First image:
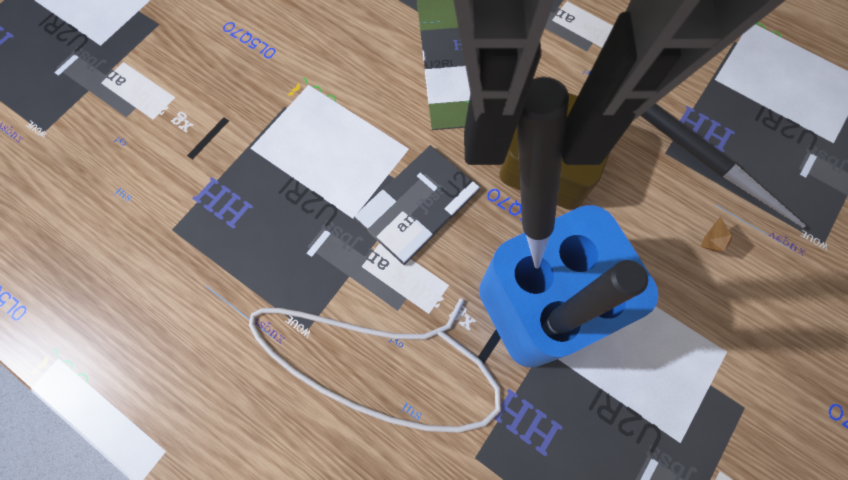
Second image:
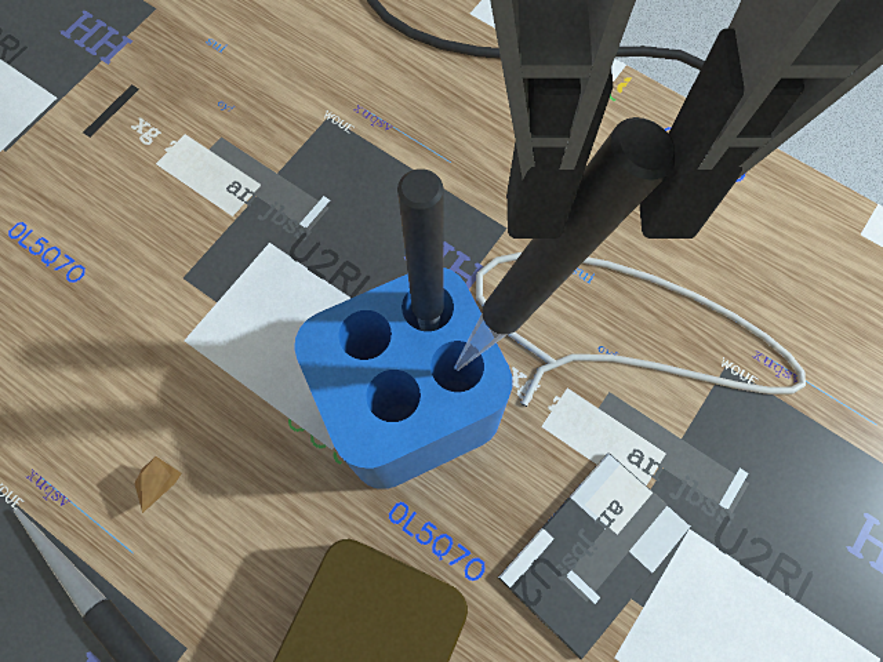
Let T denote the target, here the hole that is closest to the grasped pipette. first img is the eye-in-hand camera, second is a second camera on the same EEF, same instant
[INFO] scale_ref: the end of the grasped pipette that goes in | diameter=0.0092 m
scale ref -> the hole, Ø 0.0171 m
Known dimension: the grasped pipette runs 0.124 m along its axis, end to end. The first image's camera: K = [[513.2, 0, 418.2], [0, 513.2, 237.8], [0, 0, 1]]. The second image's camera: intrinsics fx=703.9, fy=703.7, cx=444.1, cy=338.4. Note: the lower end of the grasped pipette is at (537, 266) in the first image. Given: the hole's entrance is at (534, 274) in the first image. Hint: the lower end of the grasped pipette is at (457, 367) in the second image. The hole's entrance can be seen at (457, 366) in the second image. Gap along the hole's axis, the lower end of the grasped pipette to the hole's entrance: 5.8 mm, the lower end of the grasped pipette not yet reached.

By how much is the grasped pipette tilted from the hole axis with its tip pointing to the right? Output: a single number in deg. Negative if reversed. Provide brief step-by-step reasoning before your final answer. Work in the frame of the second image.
Tip at (457, 367)
50 mm back along its center line: (503, 313)
If it were straight, that would be at (461, 309)
The difference has a component of 42.3 px to the right
At about 4.13 px/mm, that's 42.3 / 4.13 = 10.2 mm
Its rear end leans asin(10.2 / 50) = 12° that way, so its tip points to the left
Final answer: -12

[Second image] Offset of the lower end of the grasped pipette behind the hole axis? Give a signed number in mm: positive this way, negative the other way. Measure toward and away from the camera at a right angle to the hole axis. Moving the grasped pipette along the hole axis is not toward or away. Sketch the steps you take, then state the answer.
The second image: tip at (457, 367), hole at (457, 366)
The first image: tip at (537, 266), hole at (534, 274)
Let g be the gap along the axis, d the offset away from the second image's camera, and s the offset to the right in the second image
s ≈ 0.0 mm
In the second image it looks -0.4 mm out along the axis: 0.28 g + 0.96 d = -0.4
In the first image it looks 3.4 mm out along the axis: 0.33 g - 0.74 d - 0.58 s = 3.4
Solving: g = 5.7 mm, d = -2.1 mm
Final answer: -2.1
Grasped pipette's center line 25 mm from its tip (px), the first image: (537, 248)
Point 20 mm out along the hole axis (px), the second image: (458, 346)
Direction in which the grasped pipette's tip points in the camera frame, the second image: [-0.20, 0.30, 0.93]
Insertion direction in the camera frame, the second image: [0.00, 0.32, 0.95]
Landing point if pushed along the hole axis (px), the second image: (457, 372)
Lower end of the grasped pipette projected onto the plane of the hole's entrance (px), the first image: (534, 269)

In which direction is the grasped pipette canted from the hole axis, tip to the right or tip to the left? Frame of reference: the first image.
Right

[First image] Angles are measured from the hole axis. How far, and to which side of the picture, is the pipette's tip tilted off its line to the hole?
12° to the right
